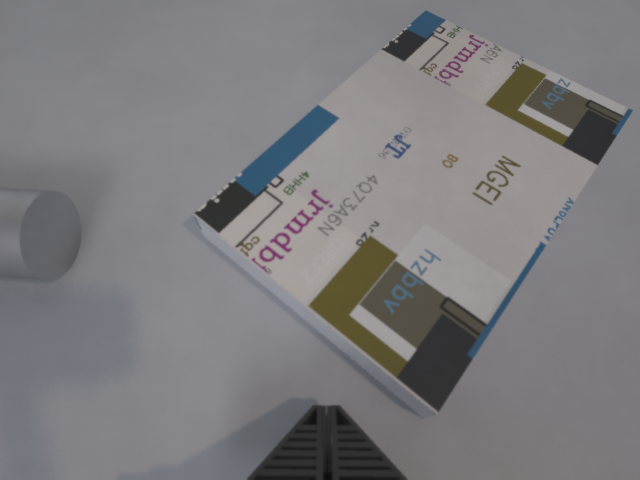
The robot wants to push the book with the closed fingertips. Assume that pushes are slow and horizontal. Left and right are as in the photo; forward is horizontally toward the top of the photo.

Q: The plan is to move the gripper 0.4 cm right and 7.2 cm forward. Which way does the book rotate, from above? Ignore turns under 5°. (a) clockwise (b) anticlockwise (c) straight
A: a

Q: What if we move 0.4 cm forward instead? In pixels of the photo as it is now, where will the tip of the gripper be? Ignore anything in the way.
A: (326, 405)

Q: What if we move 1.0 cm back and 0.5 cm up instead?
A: (326, 446)

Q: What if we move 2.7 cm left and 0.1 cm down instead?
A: (254, 416)

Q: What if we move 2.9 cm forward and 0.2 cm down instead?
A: (325, 340)

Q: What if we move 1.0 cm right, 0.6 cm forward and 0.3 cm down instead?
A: (351, 401)
